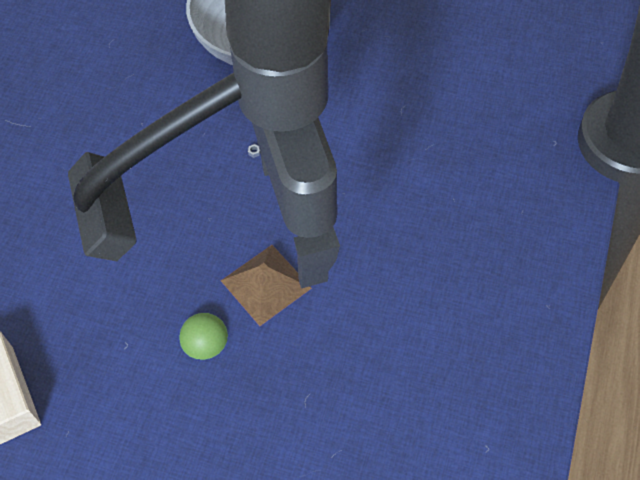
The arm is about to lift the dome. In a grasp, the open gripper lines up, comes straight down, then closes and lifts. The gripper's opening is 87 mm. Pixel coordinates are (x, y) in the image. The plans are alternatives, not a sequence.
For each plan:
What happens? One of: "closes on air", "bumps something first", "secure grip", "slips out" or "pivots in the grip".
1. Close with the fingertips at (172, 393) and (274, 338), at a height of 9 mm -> closes on air
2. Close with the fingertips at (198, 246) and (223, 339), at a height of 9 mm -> bumps something first
